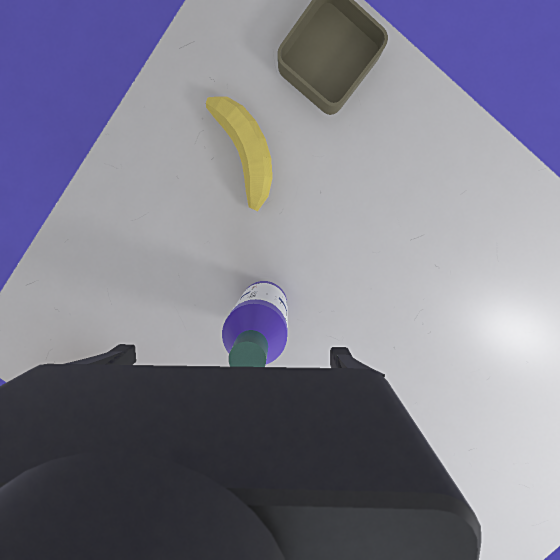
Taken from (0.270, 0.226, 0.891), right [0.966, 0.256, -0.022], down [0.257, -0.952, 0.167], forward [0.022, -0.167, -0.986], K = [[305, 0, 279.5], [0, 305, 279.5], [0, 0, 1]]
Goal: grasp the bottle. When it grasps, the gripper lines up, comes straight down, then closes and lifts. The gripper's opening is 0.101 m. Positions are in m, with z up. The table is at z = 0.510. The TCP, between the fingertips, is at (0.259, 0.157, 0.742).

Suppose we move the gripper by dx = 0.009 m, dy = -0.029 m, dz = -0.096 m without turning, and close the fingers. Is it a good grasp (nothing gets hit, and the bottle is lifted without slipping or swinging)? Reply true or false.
true

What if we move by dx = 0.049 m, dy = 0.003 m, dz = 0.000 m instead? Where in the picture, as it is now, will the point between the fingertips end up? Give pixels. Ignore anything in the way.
(324, 373)

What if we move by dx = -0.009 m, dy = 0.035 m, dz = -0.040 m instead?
(243, 274)
